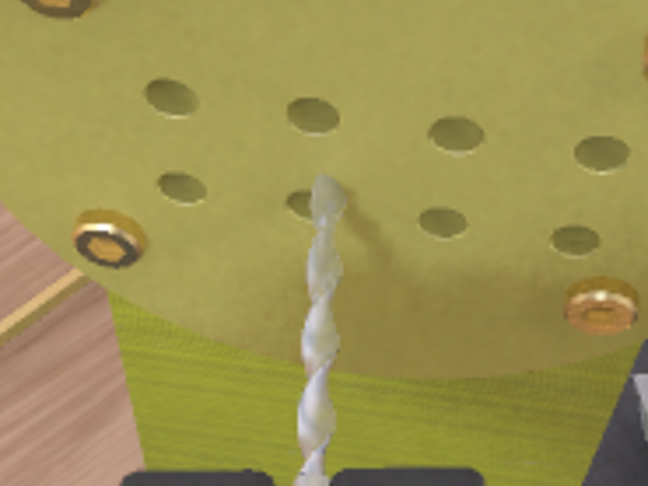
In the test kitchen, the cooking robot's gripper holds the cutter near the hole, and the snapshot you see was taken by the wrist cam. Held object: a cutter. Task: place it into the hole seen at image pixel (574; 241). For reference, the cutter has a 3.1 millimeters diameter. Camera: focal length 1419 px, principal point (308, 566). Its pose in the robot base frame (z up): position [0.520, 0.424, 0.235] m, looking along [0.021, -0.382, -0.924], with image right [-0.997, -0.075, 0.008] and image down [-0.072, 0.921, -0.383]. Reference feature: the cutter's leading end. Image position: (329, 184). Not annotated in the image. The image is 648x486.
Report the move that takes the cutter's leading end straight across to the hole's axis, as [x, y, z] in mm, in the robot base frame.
[-21.3, 1.7, -3.7]

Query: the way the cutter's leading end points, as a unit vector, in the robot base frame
[0.03, -0.99, -0.15]

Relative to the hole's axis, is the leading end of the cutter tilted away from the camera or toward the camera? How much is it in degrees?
away, 8.3 degrees

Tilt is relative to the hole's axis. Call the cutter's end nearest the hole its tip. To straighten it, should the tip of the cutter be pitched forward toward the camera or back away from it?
The tip should be pitched forward toward the camera.

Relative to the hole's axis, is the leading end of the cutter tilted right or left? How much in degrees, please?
left, 6.2 degrees

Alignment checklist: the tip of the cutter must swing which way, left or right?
right

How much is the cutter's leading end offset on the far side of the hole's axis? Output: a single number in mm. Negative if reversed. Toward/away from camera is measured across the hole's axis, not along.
-4.1

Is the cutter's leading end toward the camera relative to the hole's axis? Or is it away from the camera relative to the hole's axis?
toward

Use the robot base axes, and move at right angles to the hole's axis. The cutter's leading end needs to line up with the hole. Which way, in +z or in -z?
-z

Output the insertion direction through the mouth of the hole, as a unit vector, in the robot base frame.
[-0.08, -1.00, 0.00]
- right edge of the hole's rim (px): (599, 244)
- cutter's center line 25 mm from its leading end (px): (316, 422)
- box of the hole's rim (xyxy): [550, 226, 599, 256]
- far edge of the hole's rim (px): (570, 256)
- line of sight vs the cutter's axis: 44.0 degrees
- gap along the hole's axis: 0.3 mm
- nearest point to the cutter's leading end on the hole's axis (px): (574, 244)
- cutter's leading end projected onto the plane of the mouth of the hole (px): (330, 182)
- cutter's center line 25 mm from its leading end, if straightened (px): (281, 444)
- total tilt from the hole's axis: 10.4 degrees
